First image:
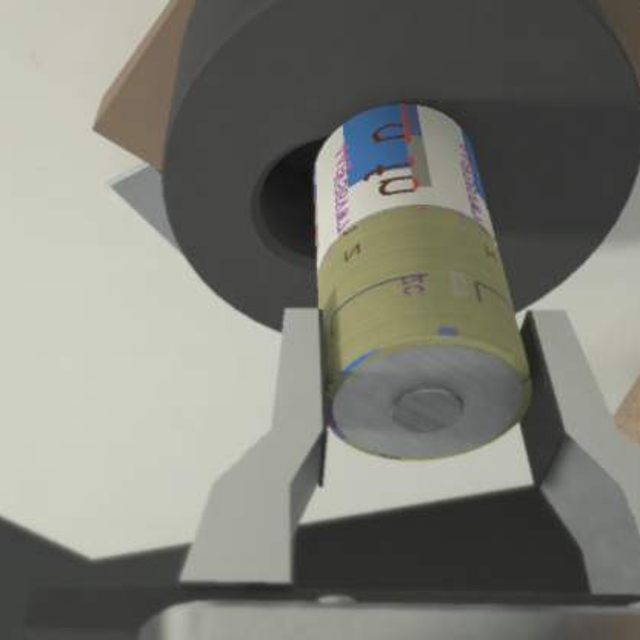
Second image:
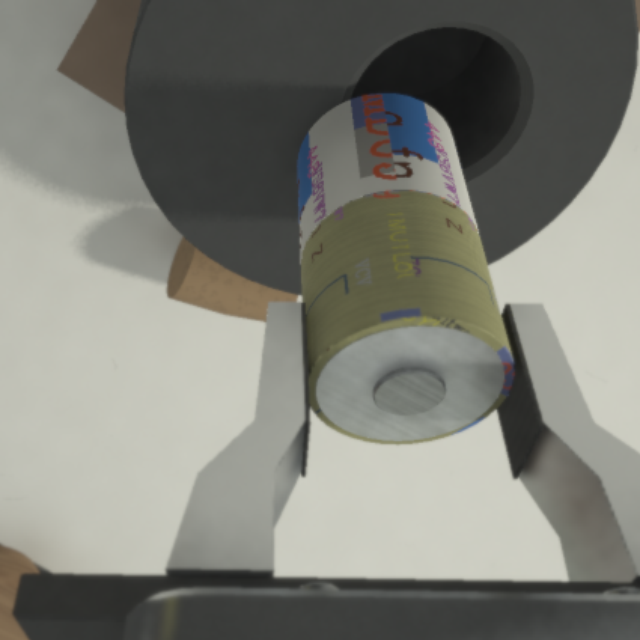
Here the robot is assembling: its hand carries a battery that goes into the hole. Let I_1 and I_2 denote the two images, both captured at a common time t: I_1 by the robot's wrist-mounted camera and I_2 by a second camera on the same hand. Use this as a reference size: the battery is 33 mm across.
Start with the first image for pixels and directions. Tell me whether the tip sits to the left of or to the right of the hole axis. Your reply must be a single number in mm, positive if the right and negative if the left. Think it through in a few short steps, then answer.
Tip at [392, 173], hole at [336, 209]
Gap along the axis ≈ 1.4 mm
Pushed straight in, it lands at [392, 169]
Its miss has a component of 58.9 px to the right
Scale that way ≈ 4.68 px/mm
Offset = 58.9 / 4.68 = 12.6 mm
Answer: 12.6

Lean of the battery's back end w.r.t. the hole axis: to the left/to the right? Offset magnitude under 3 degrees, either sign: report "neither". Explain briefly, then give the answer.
Tip at [392, 173]
50 mm back along its center line: [418, 354]
If it were straight, that would be at [418, 354]
The difference has a component of 0.0 px to the right
At about 6.05 px/mm, that's 0.0 / 6.05 = 0.0 mm
Its back end leans asin(0.0 / 50) = 0° that way
Answer: neither

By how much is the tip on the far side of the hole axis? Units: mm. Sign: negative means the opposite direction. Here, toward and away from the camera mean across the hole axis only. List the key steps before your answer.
The first image: tip at [392, 173], hole at [336, 209]
The second image: tip at [374, 163], hole at [434, 115]
Let g be the gap along the axis, d the offset away from the first image's camera, and s the offset to the right in the first image
s ≈ 12.6 mm
In the first image it looks -6.3 mm out along the axis: 0.63 g + 0.78 d - 0.04 s = -6.3
In the second image it looks 5.5 mm out along the axis: 0.56 g - 0.81 d - 0.17 s = 5.5
Solving: g = 1.3 mm, d = -8.5 mm
Answer: -8.5

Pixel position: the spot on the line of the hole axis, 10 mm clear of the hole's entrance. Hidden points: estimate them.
[338, 239]

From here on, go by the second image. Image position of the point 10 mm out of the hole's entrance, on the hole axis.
[441, 143]

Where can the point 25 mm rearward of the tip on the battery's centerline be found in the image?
[386, 240]

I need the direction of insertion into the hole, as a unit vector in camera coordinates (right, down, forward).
[0.02, -0.76, 0.64]

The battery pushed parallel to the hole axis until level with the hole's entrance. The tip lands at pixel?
[374, 159]

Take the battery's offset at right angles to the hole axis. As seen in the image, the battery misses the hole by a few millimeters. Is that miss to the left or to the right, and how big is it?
To the left, 13.6 mm

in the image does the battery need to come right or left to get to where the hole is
right
